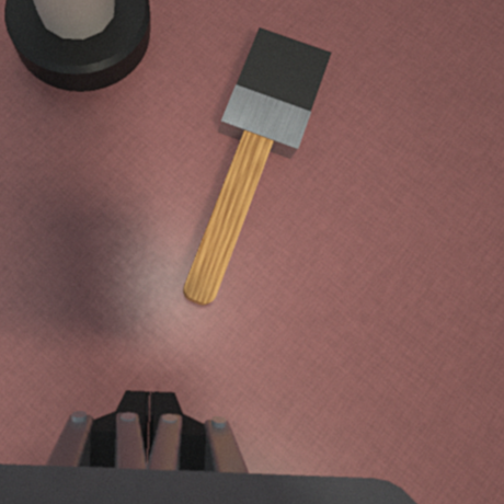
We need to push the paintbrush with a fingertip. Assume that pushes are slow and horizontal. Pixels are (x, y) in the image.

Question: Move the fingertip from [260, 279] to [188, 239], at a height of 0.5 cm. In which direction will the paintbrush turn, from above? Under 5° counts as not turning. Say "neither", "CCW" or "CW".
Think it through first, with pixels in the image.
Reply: In the image, it goes mostly left.
The center of mass is at [257, 138].
The push's line passes below the center of mass.
Pushing left, below the center of mass, turns it clockwise.
Answer: CW
